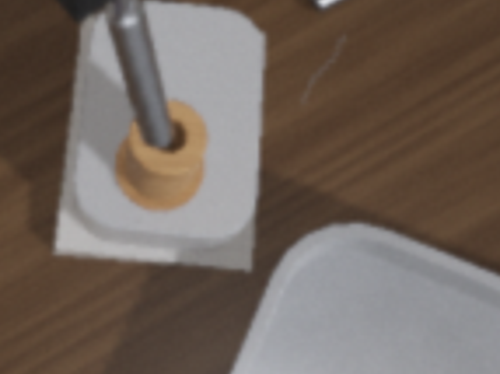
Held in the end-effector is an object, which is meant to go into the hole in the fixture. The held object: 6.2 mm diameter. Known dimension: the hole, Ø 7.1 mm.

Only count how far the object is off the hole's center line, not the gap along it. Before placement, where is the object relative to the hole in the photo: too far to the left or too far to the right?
It's too far to the left.

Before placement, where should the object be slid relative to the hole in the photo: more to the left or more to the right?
It should be slid more to the right.

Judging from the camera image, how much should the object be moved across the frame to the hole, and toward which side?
2 mm toward the right

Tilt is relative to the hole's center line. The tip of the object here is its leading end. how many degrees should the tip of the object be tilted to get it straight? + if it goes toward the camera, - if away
-11°

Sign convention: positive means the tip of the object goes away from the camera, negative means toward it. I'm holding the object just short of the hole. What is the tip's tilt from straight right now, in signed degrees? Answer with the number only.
-11

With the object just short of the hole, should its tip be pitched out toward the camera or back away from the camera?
Back away from the camera

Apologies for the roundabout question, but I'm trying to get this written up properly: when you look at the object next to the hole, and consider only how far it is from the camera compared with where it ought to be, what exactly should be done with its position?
Move it farther from the camera

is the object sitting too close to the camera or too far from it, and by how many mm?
too close to the camera, 3 mm

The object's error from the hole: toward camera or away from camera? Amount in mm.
Toward camera, 3 mm.

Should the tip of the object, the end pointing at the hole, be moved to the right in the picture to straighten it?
No
